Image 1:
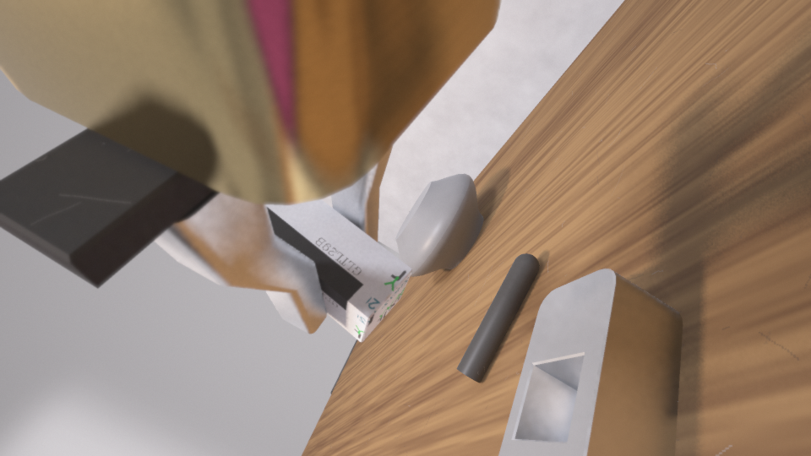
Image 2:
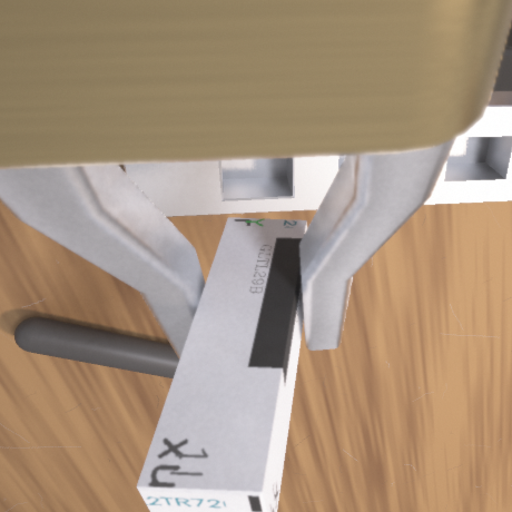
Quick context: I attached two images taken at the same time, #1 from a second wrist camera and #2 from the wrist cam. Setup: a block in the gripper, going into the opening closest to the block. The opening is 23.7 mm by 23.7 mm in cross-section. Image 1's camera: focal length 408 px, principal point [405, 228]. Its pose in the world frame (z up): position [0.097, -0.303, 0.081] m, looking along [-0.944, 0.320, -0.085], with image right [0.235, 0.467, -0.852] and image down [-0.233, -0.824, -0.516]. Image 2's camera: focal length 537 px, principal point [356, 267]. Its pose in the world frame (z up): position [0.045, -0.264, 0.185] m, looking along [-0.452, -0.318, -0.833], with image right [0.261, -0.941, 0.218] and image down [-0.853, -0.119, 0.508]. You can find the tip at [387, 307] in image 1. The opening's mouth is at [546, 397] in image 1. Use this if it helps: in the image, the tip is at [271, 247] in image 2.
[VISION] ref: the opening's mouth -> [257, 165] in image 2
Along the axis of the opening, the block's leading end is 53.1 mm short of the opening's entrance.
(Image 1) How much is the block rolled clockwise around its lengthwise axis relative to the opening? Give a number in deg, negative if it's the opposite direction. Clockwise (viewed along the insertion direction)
-2.8
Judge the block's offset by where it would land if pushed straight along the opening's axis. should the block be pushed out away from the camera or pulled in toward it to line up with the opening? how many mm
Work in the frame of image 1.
pulled in toward the camera, 2.2 mm
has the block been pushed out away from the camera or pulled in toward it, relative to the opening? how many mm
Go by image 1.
pushed out away from the camera, 2.2 mm
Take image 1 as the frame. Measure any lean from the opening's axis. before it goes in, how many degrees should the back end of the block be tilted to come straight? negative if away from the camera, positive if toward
+16.2°
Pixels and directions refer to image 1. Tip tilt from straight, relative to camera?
16.2° toward the camera.
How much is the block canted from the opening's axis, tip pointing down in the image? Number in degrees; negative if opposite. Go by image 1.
8.4
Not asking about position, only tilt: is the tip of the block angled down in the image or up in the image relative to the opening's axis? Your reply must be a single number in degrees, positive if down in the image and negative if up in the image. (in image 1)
8.4
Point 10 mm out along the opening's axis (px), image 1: [518, 380]
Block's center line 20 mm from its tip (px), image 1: [334, 264]
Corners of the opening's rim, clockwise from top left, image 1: [532, 364], [582, 354], [565, 441], [513, 437]
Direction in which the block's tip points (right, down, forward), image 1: [0.78, 0.58, -0.22]
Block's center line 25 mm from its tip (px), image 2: [254, 322]
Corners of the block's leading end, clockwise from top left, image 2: [230, 217], [305, 220], [308, 274], [239, 272]
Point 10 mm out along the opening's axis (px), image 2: [259, 176]
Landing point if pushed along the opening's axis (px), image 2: [257, 171]
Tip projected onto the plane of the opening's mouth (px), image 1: [541, 397]
